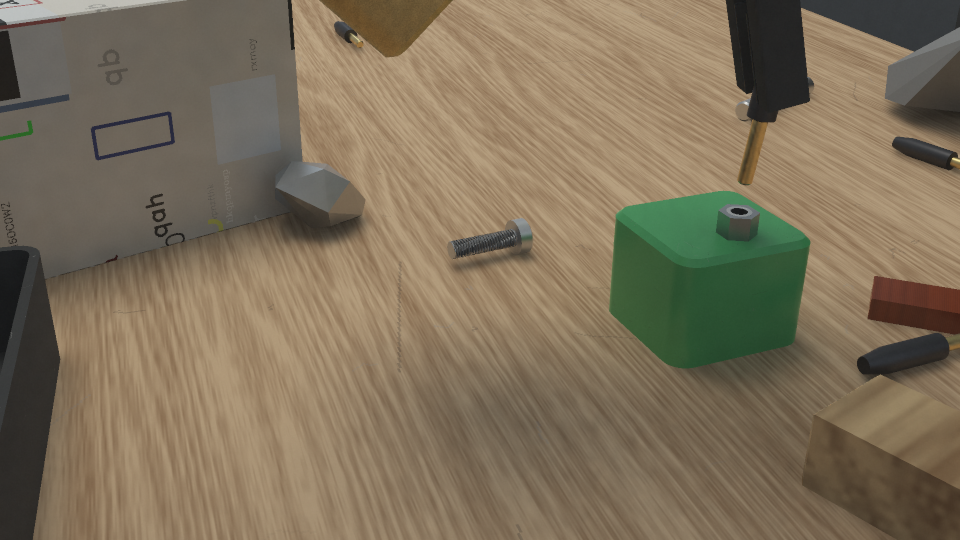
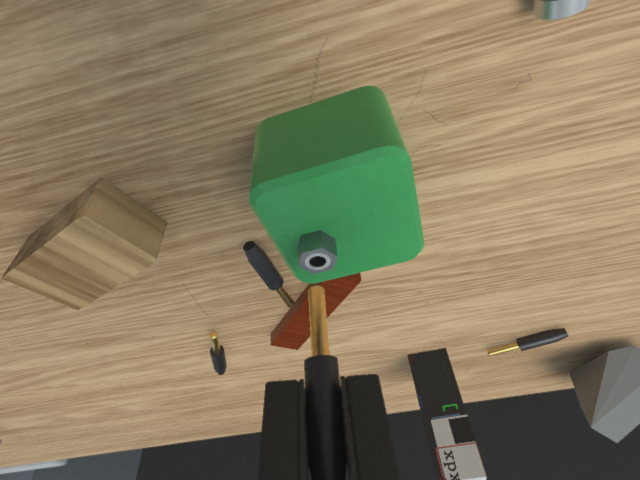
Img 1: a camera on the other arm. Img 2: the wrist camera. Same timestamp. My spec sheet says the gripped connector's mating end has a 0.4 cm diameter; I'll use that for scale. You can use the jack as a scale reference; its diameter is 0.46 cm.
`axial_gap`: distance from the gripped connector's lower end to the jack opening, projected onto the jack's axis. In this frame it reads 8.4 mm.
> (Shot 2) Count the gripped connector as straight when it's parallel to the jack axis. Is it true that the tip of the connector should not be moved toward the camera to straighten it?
Yes

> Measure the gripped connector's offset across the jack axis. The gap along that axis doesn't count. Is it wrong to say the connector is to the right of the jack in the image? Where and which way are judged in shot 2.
Yes

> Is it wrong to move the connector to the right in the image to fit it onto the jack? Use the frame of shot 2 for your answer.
No

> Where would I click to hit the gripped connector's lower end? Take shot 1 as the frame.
(744, 183)

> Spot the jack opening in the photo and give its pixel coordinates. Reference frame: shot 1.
(739, 211)

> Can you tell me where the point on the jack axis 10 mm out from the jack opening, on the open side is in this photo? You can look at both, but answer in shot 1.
(743, 176)

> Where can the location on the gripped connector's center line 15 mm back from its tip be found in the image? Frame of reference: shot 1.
(758, 128)

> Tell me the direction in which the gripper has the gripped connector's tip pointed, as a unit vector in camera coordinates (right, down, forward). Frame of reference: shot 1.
[-0.14, 0.89, 0.43]

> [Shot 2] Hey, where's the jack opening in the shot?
(317, 261)

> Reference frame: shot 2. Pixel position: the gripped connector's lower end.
(316, 287)

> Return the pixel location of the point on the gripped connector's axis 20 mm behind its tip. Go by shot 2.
(321, 369)

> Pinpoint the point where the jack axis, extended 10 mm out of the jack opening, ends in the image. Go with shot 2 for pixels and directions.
(320, 293)

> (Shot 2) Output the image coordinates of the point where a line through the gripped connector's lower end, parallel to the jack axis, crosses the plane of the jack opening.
(314, 261)

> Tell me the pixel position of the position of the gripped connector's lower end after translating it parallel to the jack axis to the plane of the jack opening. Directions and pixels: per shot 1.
(740, 212)
